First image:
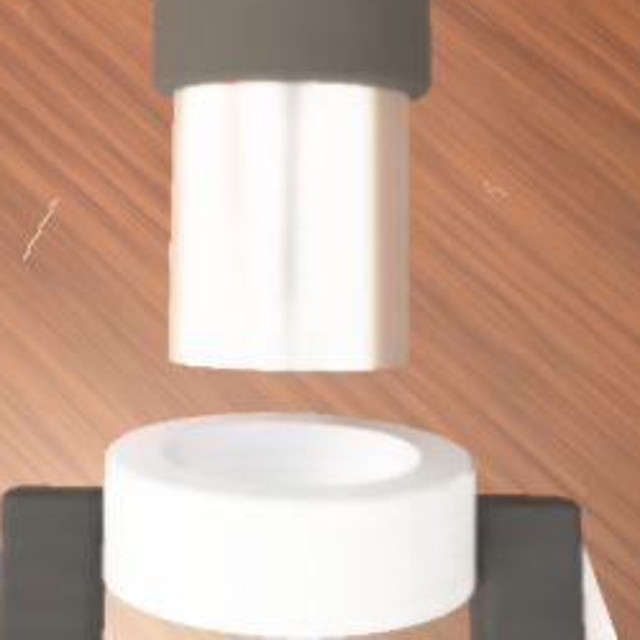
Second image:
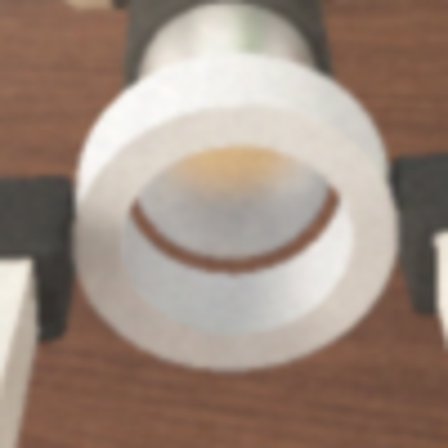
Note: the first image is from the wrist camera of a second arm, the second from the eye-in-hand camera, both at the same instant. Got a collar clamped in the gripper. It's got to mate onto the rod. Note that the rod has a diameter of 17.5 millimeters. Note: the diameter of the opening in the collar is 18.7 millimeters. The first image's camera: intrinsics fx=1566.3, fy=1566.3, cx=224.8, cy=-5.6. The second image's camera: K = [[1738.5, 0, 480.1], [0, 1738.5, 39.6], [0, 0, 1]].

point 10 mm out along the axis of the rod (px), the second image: [235, 225]
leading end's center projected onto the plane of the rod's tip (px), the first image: [290, 362]
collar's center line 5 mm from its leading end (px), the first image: [288, 522]
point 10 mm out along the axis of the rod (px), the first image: [286, 503]
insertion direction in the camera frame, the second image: [-0.15, -0.38, 0.91]
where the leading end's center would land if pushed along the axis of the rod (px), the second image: [233, 154]

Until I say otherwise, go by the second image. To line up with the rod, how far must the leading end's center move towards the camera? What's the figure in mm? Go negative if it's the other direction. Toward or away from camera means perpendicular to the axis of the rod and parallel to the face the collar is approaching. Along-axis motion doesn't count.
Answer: -1.7
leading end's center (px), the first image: [289, 451]
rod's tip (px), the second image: [233, 172]
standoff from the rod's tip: 6.2 mm

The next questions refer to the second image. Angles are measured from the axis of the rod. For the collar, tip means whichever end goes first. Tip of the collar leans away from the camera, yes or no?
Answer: No

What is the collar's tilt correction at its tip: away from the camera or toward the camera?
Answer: The tip needs 6° away from the camera.
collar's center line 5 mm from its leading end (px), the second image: [236, 219]
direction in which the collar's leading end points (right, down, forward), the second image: [-0.15, -0.48, 0.87]
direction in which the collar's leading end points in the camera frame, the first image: [0.02, -1.00, 0.05]
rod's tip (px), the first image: [288, 361]
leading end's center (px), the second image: [235, 186]
